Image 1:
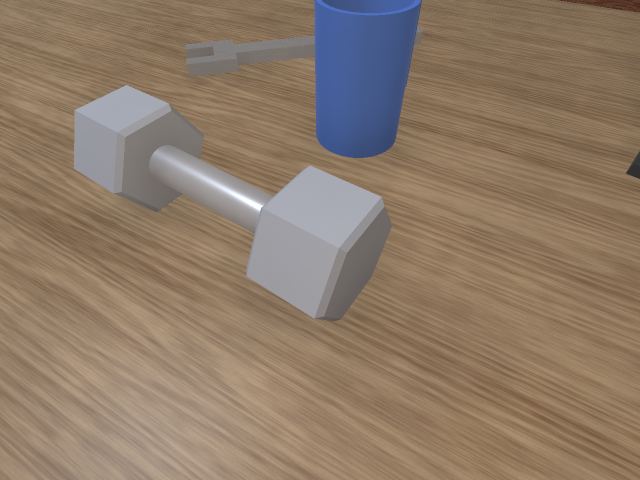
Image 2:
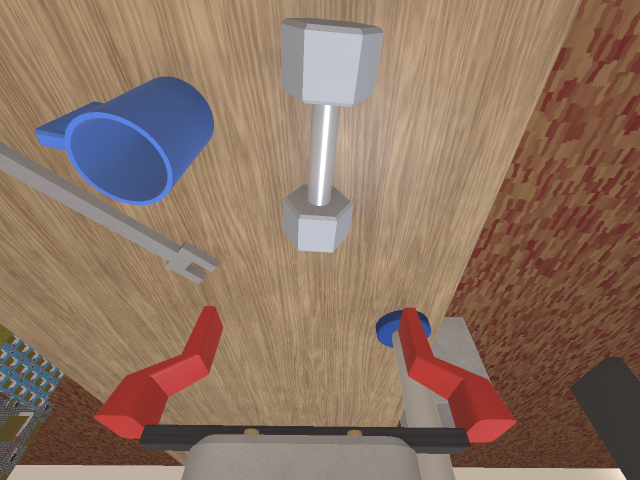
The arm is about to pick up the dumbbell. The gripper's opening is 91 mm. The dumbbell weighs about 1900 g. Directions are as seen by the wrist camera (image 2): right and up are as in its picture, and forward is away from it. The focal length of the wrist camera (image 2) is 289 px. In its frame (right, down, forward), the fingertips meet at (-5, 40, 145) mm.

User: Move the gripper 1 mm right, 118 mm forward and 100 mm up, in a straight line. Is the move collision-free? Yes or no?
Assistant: Yes

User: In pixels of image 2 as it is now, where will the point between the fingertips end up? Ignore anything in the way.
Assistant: (316, 173)

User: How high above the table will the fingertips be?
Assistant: 47 mm
